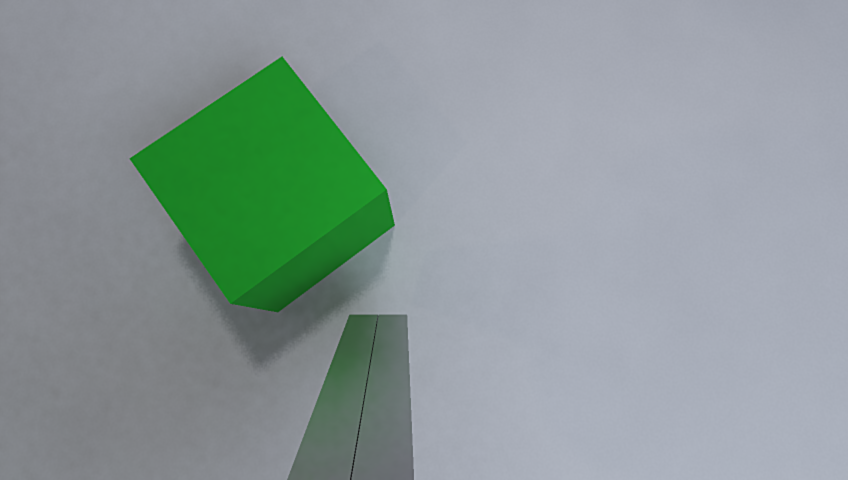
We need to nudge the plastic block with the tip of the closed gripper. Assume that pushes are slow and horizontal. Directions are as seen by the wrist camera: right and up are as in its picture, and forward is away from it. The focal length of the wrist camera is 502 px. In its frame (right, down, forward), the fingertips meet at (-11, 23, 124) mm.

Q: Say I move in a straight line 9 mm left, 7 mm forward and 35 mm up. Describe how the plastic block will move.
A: It slides, and turns counterclockwise by about 25° (seen from above).
